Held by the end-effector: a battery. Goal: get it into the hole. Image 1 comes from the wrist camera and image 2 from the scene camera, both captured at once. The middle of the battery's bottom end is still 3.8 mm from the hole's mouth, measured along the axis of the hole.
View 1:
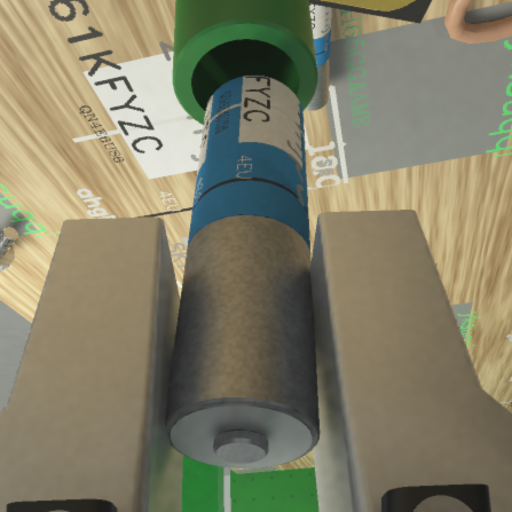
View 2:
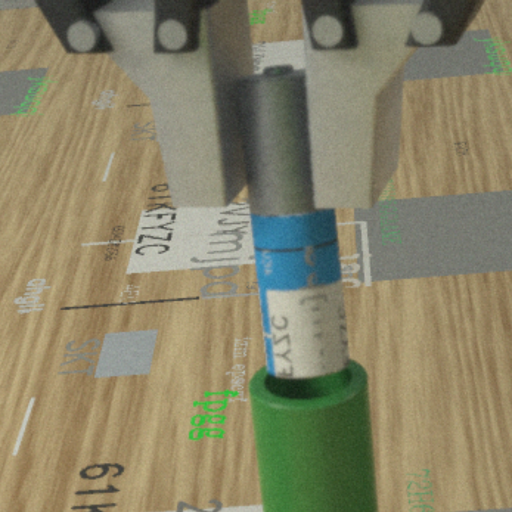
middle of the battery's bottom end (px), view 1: [254, 119]
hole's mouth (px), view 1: [245, 85]
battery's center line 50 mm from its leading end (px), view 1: [241, 440]
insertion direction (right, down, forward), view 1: [-0.04, -0.88, 0.47]
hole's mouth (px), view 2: [308, 378]
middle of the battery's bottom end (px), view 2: [308, 367]
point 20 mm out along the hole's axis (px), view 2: [297, 274]
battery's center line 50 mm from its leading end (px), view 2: [278, 74]
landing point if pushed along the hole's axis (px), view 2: [310, 386]
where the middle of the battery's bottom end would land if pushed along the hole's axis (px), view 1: [253, 100]
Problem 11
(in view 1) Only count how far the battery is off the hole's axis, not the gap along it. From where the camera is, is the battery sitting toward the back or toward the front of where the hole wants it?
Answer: back
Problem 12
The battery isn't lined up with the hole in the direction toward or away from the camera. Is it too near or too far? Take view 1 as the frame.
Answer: Too far
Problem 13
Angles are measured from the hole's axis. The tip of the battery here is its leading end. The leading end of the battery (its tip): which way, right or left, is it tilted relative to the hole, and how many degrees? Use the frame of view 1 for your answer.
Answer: Right, 3.1°
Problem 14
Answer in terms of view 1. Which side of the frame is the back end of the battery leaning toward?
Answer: Left
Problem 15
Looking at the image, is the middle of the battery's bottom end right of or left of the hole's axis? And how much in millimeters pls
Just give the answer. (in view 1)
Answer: right, 1.1 mm
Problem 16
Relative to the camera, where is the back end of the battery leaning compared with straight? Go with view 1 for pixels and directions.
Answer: Toward the camera
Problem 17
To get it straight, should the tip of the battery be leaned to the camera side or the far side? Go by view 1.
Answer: Lean it 11.1° to the camera side.
